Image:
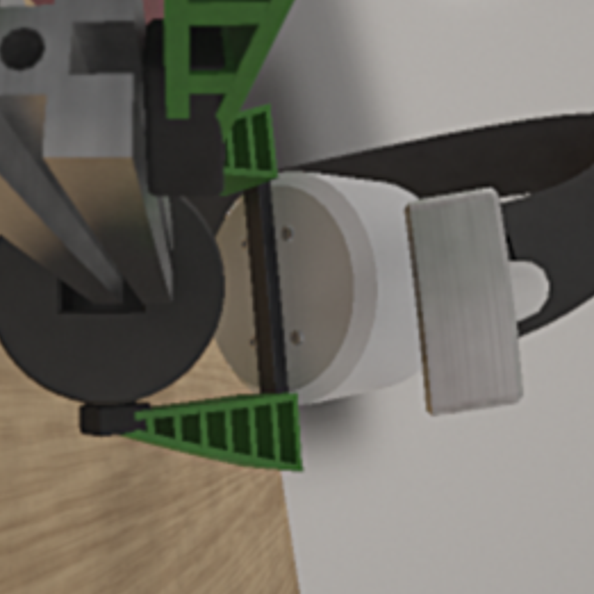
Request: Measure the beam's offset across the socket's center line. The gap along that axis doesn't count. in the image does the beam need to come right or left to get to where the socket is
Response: left
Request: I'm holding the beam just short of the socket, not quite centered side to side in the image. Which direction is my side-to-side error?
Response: Rightward.
